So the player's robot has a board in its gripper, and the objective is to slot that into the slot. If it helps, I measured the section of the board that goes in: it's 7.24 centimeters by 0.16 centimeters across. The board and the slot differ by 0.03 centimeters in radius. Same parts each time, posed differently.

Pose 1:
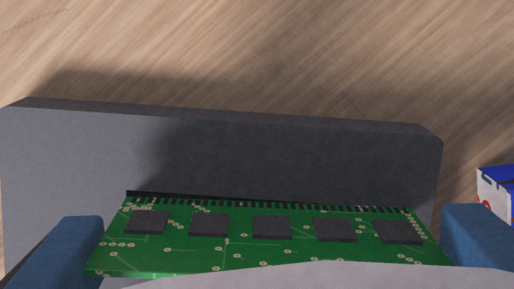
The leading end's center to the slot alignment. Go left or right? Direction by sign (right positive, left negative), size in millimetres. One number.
0.0

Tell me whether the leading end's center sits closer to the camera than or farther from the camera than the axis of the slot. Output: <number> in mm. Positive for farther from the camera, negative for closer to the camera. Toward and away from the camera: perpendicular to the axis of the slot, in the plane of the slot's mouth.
0.1

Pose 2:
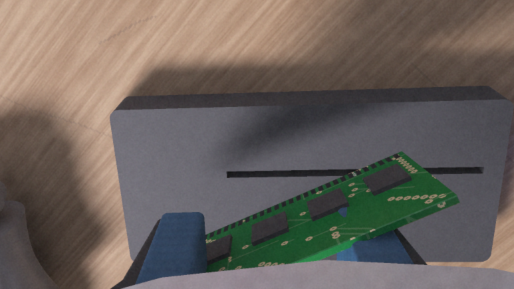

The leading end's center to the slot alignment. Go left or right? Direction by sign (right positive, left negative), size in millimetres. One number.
23.7

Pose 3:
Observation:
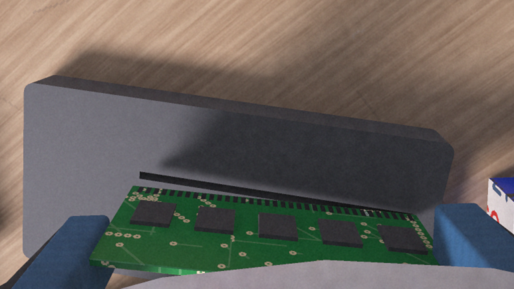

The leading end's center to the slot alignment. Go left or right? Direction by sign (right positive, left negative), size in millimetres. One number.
0.2

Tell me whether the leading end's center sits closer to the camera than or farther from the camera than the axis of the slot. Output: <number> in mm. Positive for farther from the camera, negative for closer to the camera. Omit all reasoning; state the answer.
0.2

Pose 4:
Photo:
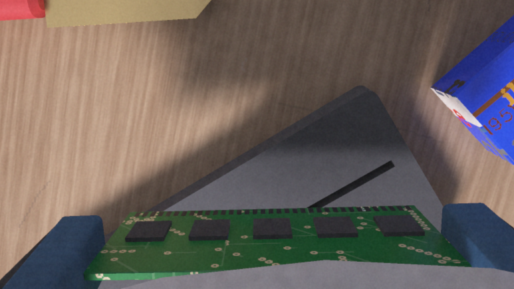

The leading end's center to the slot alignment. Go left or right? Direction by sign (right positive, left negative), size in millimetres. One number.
1.9

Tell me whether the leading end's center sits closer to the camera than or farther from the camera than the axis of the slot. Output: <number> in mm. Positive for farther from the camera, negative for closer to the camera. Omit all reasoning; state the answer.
-9.4

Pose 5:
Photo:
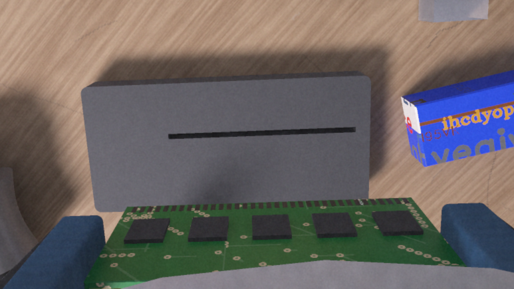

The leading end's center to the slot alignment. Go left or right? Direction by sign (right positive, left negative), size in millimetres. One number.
0.0

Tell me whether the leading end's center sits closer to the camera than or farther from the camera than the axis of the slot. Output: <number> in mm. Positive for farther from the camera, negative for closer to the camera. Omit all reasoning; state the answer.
0.0

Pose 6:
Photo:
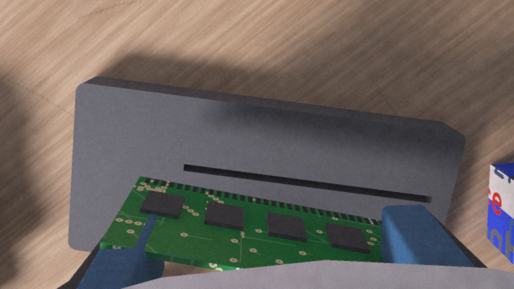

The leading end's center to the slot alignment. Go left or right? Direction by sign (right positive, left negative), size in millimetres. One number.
8.7

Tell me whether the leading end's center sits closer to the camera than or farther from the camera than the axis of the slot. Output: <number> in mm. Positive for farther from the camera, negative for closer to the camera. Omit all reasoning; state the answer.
-3.5

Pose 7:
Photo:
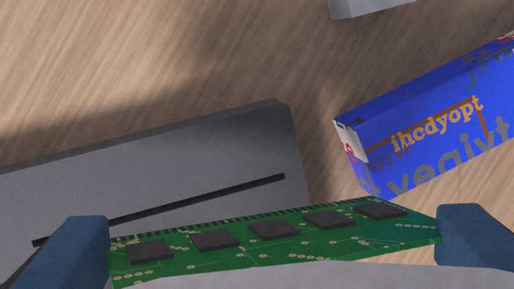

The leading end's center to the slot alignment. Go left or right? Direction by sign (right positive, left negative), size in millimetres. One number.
-22.0

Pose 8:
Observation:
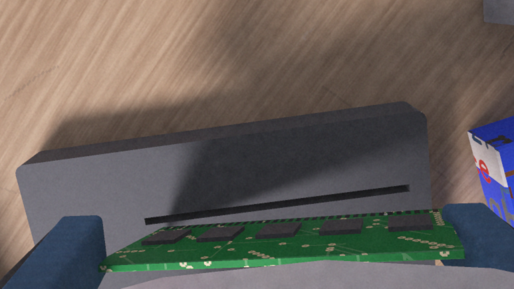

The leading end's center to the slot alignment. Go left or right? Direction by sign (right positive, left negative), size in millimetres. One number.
-3.7

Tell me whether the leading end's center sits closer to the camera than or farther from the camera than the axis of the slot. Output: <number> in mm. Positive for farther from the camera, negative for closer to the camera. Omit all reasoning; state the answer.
0.9
